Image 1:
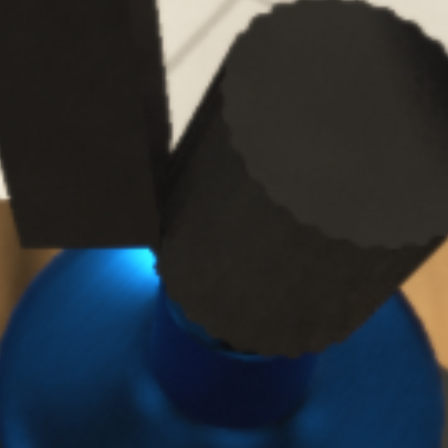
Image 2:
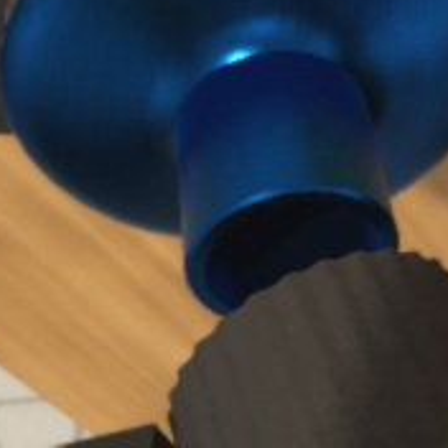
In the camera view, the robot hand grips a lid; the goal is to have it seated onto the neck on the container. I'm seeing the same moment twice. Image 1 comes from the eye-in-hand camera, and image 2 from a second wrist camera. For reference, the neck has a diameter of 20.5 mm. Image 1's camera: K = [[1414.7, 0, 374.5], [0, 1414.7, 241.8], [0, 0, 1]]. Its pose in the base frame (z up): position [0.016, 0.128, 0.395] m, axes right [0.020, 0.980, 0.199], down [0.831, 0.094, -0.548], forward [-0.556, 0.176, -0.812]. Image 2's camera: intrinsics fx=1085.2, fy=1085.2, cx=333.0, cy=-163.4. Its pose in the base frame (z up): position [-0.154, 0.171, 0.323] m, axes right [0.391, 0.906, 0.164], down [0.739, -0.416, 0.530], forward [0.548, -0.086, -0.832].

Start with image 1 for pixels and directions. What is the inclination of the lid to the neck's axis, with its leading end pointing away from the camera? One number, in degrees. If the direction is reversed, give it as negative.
4
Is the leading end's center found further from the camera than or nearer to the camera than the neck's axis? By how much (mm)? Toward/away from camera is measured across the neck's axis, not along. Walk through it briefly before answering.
Image 1: leading end at (268, 240), neck at (251, 279)
Image 2: leading end at (320, 358), neck at (294, 262)
Let g be the gap along the axis, d the offset away from image 1's camera, and s the offset to the right in image 1
s ≈ 0.9 mm
In image 1 it looks 4.5 mm out along the axis: 0.54 g + 0.84 d = 4.5
In image 2 it looks 8.1 mm out along the axis: 0.81 g - 0.58 d - 0.09 s = 8.1
Solving: g = 9.5 mm, d = -0.8 mm
So: 0.8 mm nearer
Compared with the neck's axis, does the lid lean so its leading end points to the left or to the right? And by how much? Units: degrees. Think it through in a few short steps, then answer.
Leading end at (268, 240)
20 mm back along its center line: (336, 150)
If it were straight, that would be at (297, 126)
The difference has a component of 43.3 px to the right
At about 10.38 px/mm, that's 43.3 / 10.38 = 4.2 mm
Its rear end leans asin(4.2 / 20) = 12° that way, so its leading end points to the left
So: 12° left
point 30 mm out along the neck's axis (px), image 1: (291, 115)
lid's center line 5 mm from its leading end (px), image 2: (342, 411)
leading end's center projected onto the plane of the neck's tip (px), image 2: (304, 264)
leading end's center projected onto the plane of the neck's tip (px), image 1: (257, 286)
